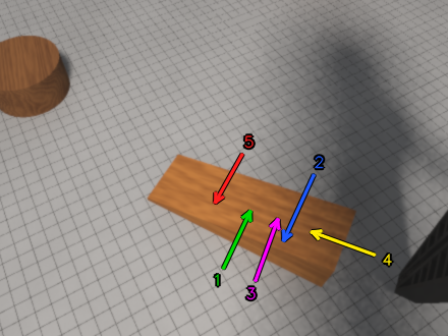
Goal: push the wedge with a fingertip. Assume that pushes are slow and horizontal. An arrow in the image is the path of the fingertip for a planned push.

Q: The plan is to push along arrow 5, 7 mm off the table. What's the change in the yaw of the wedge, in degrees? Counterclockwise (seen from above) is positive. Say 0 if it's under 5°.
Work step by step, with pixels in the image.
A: The push goes from [242, 154] to [215, 202].
In the image, it goes mostly down.
The center of mass is at [267, 219].
The push's line passes left of the center of mass.
Pushing down, left of the center of mass, turns it counterclockwise.
Answer: 26
